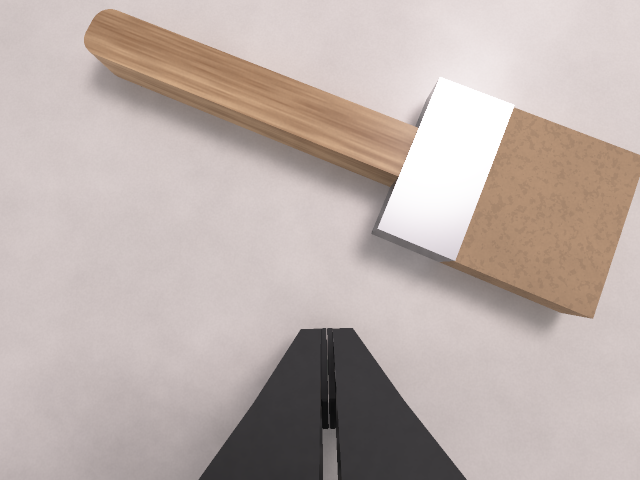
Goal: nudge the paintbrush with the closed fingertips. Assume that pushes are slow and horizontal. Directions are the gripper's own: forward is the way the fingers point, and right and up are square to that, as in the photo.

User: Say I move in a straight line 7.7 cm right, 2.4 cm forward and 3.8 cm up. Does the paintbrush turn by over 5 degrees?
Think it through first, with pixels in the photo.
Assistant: The push goes from (327, 341) to (548, 202).
In the photo, it goes mostly right.
The center of mass is at (401, 157).
The push's line passes below the center of mass.
Pushing right, below the center of mass, turns it counterclockwise.
Answer: Yes.
